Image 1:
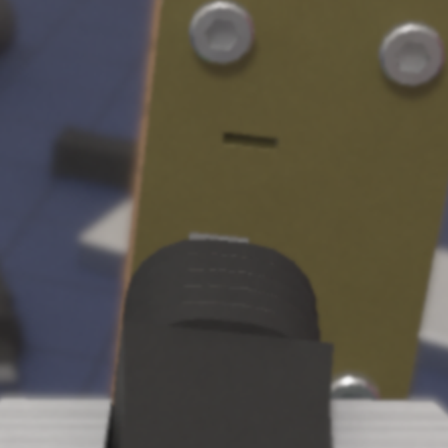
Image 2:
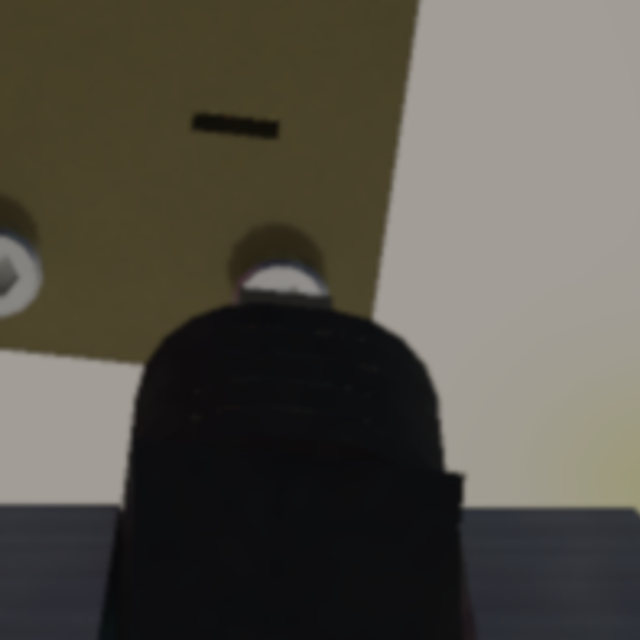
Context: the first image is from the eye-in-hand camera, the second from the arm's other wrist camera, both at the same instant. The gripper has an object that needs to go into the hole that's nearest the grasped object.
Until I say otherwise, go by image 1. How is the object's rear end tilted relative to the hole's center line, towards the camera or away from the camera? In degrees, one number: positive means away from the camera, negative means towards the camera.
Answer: 0

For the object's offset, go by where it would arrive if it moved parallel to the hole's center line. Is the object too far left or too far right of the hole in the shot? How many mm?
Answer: Left, 2.6 mm

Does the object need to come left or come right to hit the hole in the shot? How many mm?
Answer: Right, 2.6 mm
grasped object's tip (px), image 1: x=218, y=239
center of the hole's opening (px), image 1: x=250, y=141
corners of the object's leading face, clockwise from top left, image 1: x=189, y=232, x=248, y=238, x=247, y=247, x=188, y=241
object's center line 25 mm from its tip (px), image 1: x=218, y=400
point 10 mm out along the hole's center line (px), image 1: x=251, y=183
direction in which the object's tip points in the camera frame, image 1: [0.03, -0.38, 0.92]
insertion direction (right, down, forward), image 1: [0.04, -0.39, 0.92]
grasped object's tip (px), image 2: x=284, y=297
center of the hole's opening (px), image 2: x=235, y=125
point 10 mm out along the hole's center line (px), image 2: x=233, y=192
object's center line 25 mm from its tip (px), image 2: x=283, y=561
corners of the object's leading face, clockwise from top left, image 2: x=239, y=285, x=332, y=295, x=330, y=308, x=237, y=299
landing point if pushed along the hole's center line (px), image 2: x=282, y=132
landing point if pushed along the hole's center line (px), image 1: x=220, y=137

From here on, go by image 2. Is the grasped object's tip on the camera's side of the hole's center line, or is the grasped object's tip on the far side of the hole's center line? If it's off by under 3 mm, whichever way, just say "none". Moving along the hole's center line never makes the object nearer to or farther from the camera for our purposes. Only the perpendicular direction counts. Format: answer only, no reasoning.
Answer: none

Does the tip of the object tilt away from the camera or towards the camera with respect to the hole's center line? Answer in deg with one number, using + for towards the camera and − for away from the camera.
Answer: 0
